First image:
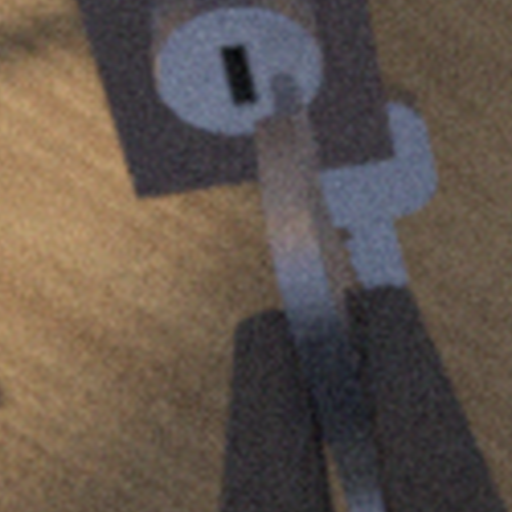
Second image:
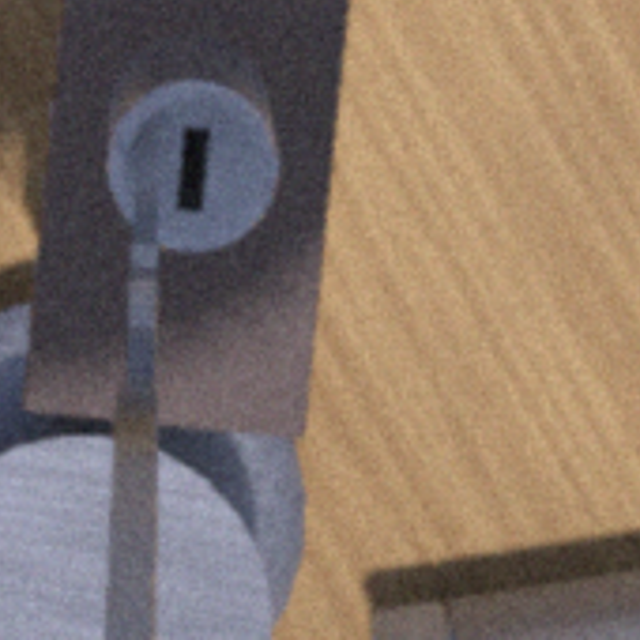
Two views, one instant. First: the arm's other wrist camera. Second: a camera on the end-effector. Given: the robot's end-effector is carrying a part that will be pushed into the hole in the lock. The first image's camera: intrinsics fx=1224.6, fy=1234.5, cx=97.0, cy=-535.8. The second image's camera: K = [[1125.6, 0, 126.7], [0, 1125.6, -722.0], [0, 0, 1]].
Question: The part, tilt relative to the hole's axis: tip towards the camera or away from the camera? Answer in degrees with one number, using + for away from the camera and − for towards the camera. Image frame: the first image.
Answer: +22
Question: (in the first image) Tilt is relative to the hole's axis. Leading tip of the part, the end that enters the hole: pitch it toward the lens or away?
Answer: Toward the lens
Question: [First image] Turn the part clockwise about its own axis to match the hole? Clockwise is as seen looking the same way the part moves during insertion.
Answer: yes
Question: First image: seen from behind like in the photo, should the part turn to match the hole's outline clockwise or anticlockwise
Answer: clockwise
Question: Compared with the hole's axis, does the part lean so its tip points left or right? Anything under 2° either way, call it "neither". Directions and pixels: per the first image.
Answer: neither
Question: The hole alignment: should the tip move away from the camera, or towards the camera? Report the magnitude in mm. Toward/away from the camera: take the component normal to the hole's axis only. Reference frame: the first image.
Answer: away, 0.3 mm
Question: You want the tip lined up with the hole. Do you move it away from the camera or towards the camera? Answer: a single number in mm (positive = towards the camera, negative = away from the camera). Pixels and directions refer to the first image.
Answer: -0.3
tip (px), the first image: (290, 96)
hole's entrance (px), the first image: (238, 75)
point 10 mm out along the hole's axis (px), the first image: (249, 161)
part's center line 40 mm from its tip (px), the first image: (341, 402)
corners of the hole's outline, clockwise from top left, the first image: (217, 46), (244, 42), (259, 102), (233, 107)
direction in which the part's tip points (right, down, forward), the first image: [0.07, -0.02, 1.00]
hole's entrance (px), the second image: (193, 169)
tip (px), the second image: (146, 192)
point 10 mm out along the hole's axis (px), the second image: (199, 252)
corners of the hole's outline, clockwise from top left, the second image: (184, 125), (211, 128), (202, 212), (175, 210)
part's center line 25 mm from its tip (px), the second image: (135, 542)
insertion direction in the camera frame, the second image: [0.00, 0.00, 1.00]
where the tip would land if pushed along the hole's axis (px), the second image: (146, 164)
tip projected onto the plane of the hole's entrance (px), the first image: (285, 67)
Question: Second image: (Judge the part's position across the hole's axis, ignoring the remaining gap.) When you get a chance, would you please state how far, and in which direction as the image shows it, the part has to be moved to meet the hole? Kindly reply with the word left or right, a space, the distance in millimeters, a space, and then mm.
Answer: right 4.9 mm
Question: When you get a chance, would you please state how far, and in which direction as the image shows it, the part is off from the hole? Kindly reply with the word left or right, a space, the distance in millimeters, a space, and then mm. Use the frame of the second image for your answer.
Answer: left 4.9 mm
